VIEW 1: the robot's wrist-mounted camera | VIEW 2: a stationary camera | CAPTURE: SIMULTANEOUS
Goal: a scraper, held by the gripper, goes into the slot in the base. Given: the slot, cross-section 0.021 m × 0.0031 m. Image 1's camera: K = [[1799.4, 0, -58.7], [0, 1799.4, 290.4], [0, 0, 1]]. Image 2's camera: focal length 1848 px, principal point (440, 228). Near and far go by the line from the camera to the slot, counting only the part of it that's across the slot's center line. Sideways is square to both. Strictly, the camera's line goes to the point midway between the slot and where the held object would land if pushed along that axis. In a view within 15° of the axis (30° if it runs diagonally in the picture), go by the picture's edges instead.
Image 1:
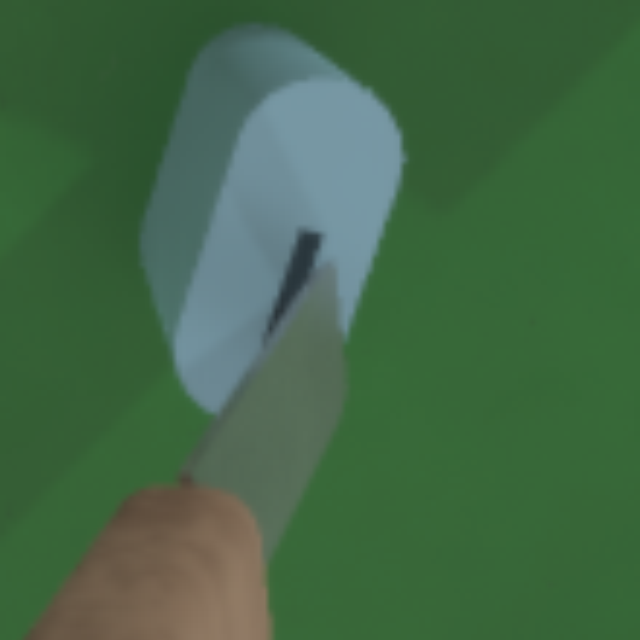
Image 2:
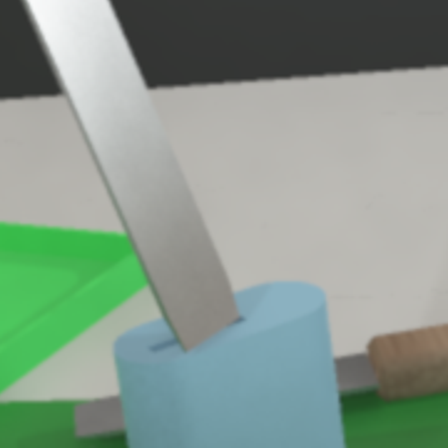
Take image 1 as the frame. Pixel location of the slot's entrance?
(286, 308)
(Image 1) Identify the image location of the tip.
(338, 324)
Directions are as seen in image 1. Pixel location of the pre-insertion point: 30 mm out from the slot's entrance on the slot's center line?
(327, 379)
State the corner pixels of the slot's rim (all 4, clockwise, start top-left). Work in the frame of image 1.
(300, 228), (323, 234), (272, 386), (249, 379)
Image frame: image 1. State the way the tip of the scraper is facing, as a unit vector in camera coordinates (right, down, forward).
[0.37, -0.29, 0.88]
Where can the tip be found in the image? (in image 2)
(212, 334)
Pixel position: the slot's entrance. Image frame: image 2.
(197, 333)
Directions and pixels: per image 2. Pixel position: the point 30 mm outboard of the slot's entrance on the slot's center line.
(176, 193)
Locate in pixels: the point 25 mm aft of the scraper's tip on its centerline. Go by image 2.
(161, 218)
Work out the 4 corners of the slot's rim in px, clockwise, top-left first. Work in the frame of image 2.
(147, 347), (239, 315), (246, 319), (154, 352)
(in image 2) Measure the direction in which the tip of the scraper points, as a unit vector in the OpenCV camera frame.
[0.38, 0.91, 0.17]
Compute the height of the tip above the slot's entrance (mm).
1.9
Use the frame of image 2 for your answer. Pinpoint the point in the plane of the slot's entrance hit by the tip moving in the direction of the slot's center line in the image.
(214, 343)
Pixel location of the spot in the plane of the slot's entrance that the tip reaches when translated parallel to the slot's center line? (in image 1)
(336, 320)
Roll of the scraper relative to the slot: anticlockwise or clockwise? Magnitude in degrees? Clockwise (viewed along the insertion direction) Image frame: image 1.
24° anticlockwise
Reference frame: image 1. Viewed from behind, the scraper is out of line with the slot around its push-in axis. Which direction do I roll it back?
Clockwise
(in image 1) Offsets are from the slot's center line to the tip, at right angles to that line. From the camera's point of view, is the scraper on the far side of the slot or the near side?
The far side
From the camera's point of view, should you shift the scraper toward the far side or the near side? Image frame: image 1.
The near side
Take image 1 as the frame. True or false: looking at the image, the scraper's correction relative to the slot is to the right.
False
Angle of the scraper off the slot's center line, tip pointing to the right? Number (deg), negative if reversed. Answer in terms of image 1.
+18
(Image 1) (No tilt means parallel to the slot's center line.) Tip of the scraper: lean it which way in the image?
Left
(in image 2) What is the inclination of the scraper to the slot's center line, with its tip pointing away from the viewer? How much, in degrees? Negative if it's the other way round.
-14
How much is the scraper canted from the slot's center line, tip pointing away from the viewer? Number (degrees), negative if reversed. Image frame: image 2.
-14
